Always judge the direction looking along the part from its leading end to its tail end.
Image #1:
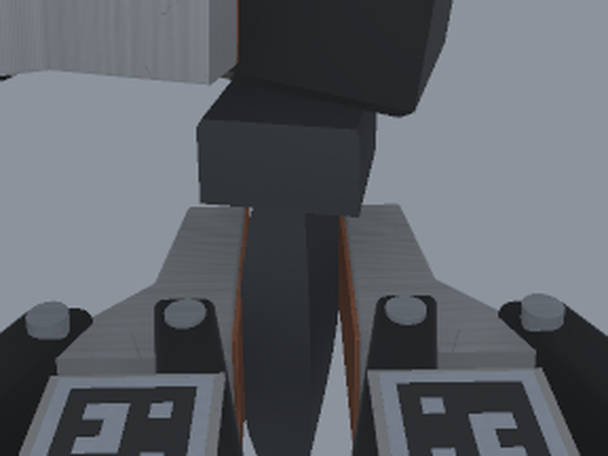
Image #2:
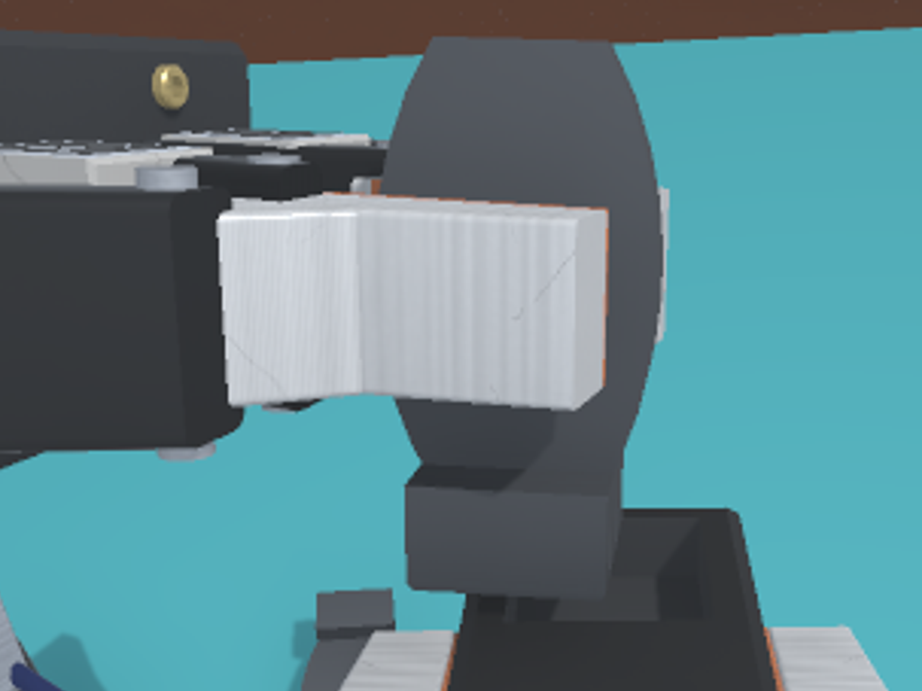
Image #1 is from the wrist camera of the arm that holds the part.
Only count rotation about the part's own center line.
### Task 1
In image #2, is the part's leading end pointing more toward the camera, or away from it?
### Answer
Away

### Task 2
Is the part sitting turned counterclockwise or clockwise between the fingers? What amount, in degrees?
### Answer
12° clockwise
